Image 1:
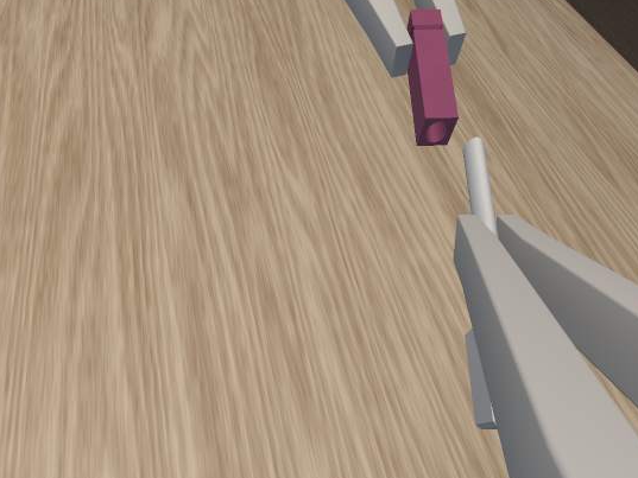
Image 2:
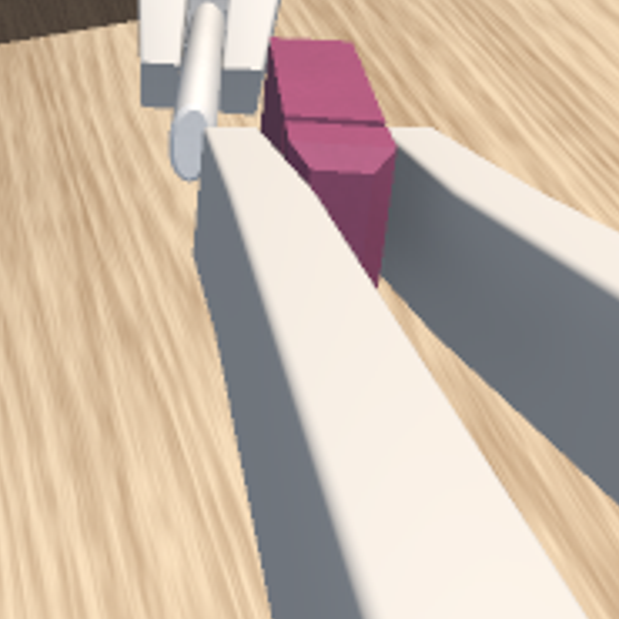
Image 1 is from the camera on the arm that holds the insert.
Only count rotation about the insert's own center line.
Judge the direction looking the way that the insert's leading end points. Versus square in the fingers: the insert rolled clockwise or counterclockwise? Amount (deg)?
0°
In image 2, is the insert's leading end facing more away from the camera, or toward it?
toward
